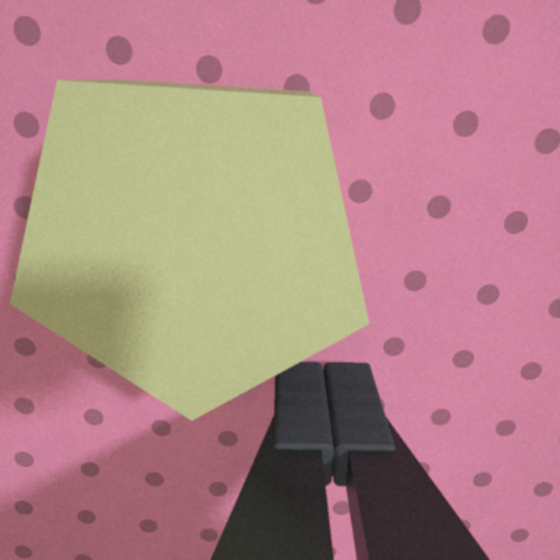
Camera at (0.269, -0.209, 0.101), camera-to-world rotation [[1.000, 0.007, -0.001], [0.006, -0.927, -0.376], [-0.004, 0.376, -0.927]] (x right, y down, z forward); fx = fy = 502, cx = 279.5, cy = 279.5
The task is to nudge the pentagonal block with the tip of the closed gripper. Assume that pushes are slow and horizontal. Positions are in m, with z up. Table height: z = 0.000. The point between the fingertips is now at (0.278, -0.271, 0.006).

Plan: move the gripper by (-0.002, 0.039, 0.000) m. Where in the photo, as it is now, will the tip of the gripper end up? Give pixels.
(317, 204)

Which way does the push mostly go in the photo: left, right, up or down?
up

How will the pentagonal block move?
It slides, and turns counterclockwise by about 30° (seen from above).
